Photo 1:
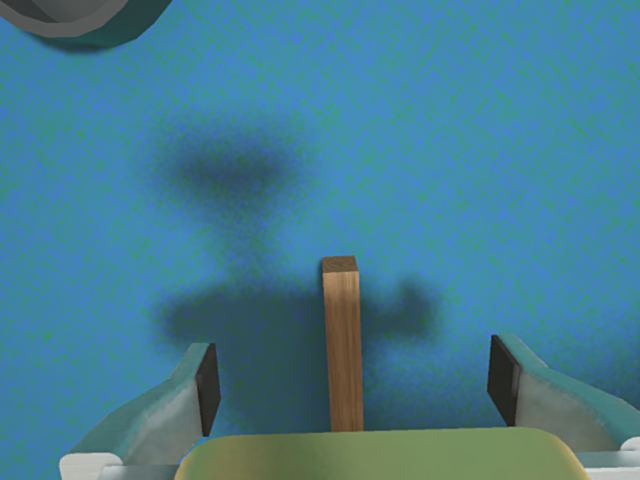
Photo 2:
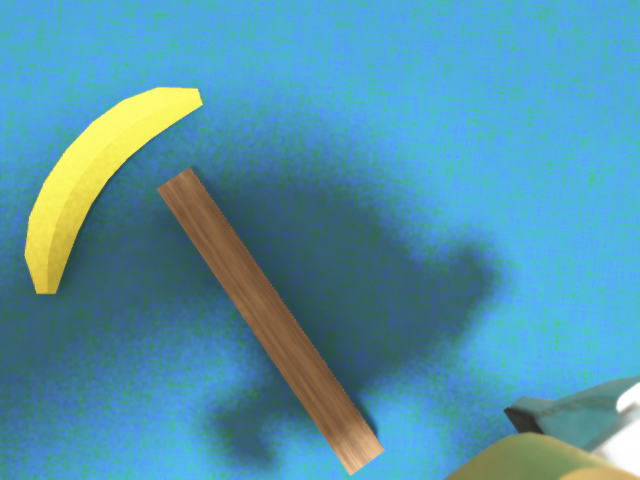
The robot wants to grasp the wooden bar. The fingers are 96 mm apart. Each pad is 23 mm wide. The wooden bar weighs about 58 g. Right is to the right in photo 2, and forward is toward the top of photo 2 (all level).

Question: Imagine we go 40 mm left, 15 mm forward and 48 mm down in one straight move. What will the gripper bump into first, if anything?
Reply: Nothing
